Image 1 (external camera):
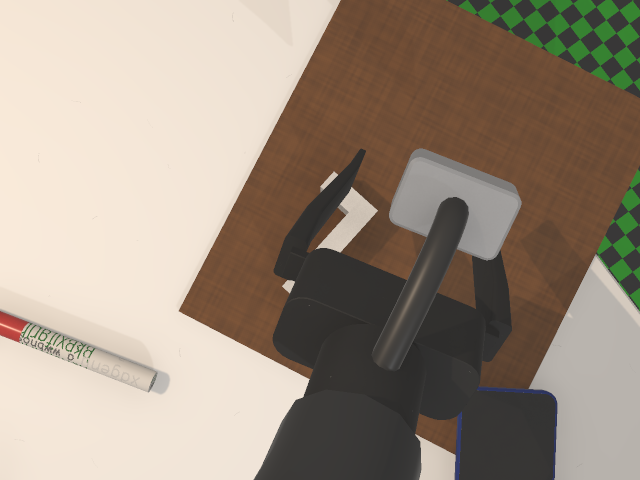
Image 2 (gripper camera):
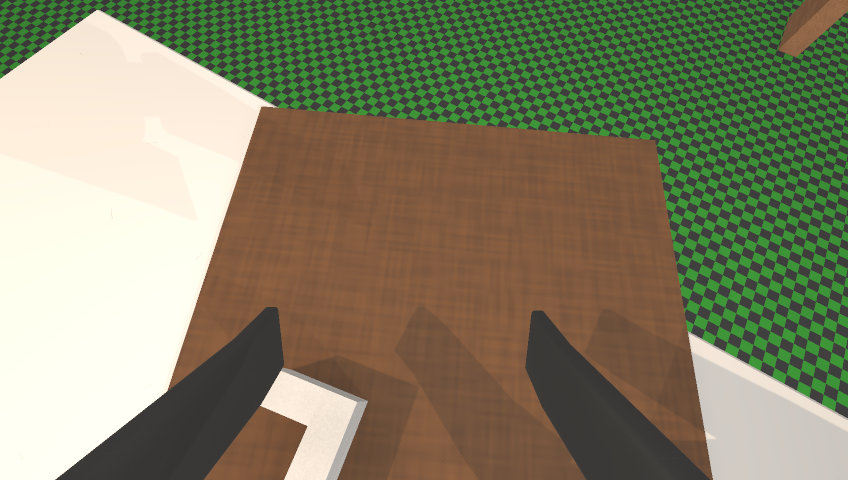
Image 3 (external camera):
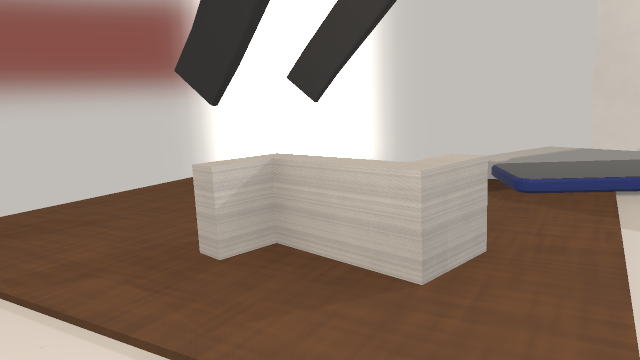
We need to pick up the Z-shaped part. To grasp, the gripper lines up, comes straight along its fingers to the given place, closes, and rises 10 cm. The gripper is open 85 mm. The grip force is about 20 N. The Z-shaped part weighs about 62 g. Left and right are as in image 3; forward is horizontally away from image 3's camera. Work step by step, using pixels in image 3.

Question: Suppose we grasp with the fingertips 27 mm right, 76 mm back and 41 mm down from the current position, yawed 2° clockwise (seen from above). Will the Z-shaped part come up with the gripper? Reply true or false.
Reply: Open fingertips: (238, 234) and (365, 180)
Their height above the table: 23 mm
Way in: clear.
The fingers overlap it by 25 mm from their tips.
Width at the pads: 19 mm
Once gripped, the pads press on it head-on.
Weight: about 62 g
Center of mass: (335, 206)
The pads can hold that.
Answer: true
